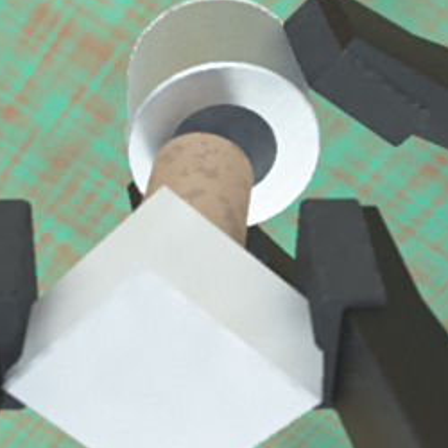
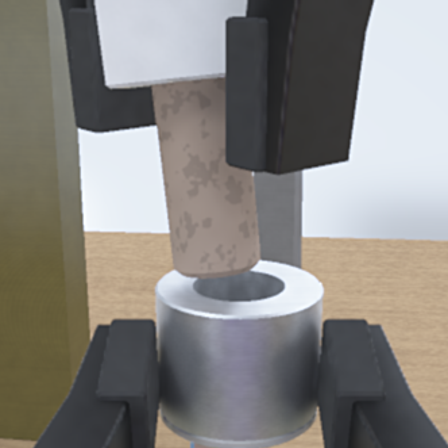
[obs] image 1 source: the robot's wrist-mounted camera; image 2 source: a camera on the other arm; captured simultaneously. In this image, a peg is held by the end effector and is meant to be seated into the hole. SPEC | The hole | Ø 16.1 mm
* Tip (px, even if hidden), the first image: (202, 173)
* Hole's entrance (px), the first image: (223, 151)
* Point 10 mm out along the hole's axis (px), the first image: (227, 188)
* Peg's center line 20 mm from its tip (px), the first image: (186, 252)
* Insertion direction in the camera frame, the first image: [0.01, -0.59, 0.81]
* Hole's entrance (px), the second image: (239, 285)
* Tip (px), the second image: (217, 269)
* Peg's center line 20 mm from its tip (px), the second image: (205, 151)
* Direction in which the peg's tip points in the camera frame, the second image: [0.10, 0.95, 0.28]
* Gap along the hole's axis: 3 mm
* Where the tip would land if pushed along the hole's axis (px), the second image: (217, 283)
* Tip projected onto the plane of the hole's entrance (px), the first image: (202, 164)
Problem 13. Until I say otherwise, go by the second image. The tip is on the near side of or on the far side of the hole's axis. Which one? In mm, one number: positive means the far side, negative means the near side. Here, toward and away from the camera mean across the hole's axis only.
1
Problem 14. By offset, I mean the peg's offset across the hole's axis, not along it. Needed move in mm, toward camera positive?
1 mm
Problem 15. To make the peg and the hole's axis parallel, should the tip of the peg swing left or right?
Left
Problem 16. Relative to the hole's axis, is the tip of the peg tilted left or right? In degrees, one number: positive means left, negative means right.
-6
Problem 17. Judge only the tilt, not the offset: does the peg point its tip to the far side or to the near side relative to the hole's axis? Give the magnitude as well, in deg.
7 degrees to the near side
